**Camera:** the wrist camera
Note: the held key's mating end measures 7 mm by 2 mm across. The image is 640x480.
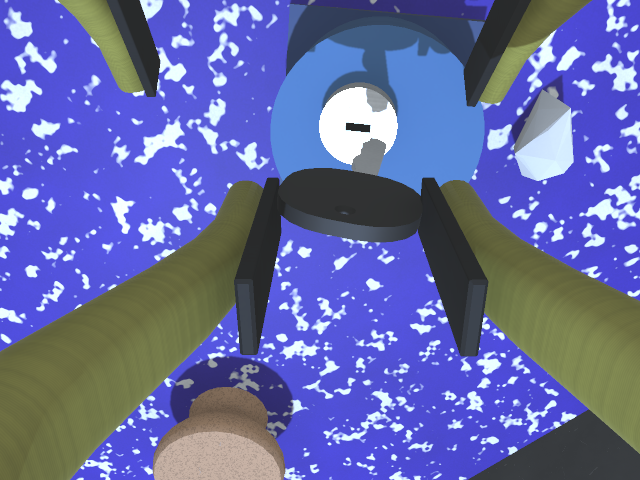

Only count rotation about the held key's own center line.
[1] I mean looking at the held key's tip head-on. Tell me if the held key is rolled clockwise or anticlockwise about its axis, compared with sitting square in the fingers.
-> Anticlockwise
